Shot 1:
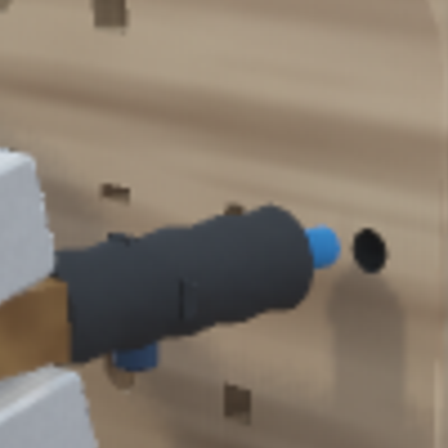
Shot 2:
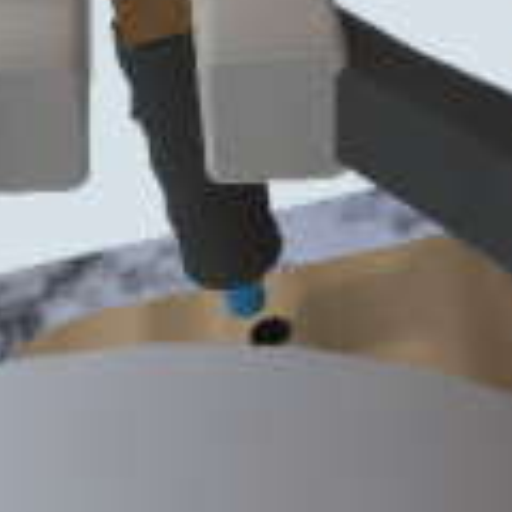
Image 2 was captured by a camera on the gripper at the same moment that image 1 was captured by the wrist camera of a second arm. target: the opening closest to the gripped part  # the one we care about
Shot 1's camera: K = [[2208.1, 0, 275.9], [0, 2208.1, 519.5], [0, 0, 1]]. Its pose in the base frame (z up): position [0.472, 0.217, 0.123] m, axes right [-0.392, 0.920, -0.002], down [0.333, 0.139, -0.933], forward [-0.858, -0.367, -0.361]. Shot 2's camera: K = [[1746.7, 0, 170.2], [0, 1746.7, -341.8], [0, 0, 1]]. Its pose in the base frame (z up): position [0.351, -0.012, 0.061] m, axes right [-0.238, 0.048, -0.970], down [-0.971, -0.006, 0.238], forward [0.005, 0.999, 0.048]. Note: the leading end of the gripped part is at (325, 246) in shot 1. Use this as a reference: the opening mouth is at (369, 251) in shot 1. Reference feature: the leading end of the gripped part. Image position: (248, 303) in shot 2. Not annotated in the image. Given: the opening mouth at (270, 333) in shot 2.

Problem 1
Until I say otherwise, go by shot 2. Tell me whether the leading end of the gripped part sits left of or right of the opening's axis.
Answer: Left
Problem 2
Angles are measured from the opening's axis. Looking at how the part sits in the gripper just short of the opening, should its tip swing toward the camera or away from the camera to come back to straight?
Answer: Its tip should swing 2° toward the camera.
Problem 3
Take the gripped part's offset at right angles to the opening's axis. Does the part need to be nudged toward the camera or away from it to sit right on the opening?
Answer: Away from it
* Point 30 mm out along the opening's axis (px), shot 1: (123, 318)
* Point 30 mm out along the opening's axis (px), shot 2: (194, 63)
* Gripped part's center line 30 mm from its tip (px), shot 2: (167, 35)
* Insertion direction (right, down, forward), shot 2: [0.24, 0.91, 0.35]
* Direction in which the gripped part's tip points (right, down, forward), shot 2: [0.24, 0.89, 0.38]
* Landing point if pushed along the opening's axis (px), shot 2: (259, 343)
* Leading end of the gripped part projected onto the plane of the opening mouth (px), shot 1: (361, 236)
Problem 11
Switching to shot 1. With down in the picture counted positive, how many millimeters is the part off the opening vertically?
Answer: -1.4 mm
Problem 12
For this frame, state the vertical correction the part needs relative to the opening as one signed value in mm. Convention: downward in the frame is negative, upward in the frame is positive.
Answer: -1.4 mm
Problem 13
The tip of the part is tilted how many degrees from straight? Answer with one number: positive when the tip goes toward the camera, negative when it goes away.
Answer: +2°
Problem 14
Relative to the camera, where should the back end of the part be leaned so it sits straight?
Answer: Toward the camera
